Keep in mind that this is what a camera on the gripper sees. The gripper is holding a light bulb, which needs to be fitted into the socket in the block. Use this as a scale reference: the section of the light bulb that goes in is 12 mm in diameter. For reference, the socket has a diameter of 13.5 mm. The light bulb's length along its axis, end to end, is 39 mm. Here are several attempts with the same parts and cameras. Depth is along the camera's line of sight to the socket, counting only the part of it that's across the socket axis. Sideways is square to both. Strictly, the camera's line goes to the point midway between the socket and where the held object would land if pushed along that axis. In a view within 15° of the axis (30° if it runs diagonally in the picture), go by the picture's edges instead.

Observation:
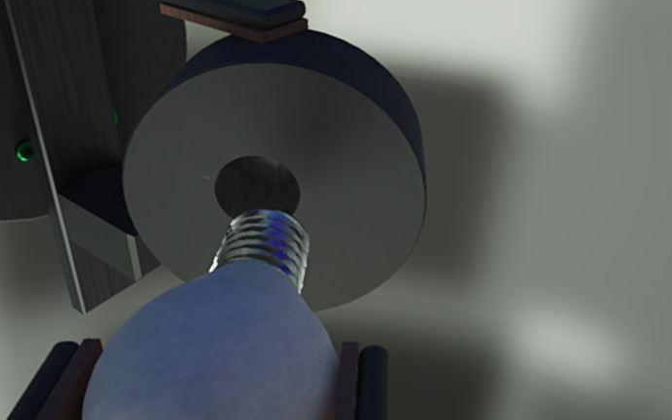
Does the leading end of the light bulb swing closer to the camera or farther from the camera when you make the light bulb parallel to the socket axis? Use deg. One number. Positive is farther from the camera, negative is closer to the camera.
0

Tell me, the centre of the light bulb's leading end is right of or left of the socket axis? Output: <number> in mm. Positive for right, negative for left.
3.8

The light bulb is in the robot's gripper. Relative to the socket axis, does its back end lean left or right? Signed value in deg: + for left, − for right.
0
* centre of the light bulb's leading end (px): (268, 239)

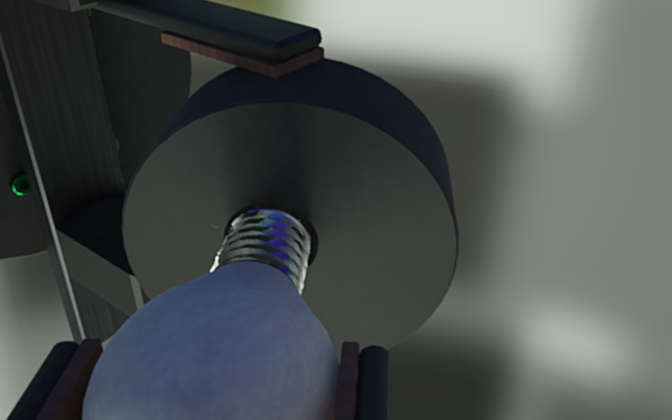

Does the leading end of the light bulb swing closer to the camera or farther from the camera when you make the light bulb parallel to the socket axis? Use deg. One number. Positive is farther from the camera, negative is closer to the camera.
0

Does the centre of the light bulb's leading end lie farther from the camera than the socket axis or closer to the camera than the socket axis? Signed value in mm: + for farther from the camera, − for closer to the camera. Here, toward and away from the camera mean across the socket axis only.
-0.5

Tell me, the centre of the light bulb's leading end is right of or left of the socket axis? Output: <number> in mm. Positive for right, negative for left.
-0.3

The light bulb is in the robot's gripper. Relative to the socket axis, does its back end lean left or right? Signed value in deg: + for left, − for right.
0
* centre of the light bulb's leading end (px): (269, 239)

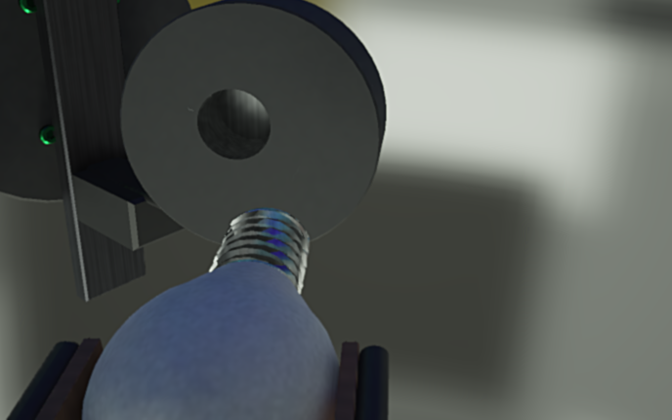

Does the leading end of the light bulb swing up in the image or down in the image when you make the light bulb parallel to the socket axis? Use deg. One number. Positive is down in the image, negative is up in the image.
10

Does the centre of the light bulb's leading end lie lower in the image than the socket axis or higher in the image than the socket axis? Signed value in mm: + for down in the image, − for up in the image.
8.3

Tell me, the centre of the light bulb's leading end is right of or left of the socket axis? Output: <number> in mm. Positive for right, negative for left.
12.9

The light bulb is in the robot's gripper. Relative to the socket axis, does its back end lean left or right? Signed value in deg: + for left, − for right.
-3
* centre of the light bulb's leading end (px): (268, 239)

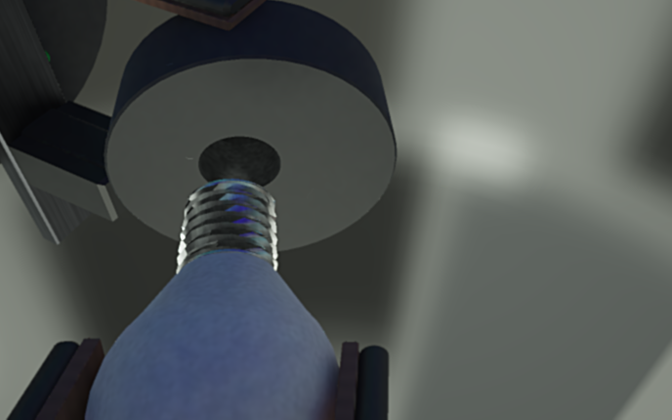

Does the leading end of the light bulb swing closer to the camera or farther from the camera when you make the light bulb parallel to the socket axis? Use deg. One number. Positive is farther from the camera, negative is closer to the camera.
0

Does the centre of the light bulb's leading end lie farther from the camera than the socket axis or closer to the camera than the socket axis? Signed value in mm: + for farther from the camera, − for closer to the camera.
-10.9

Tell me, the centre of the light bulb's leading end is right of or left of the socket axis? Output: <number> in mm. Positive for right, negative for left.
-1.1

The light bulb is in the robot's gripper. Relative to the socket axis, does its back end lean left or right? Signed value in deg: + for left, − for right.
0
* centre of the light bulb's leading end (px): (231, 205)

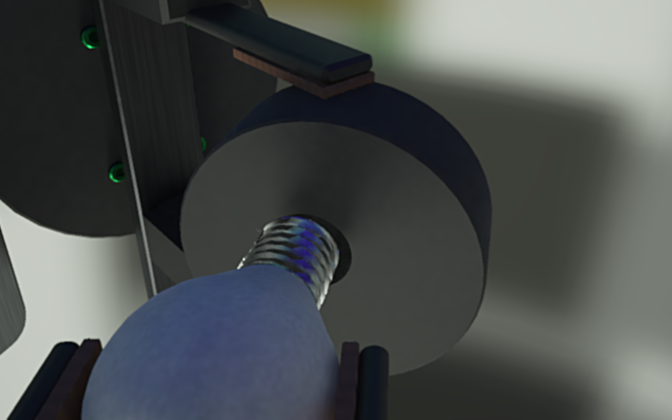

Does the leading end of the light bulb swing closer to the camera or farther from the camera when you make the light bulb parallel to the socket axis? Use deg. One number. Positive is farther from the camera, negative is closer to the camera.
-2

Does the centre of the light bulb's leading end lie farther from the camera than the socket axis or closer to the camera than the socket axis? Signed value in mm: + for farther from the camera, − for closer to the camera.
-3.5

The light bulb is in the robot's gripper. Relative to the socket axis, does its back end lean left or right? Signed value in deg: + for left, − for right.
-1
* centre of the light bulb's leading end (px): (299, 248)
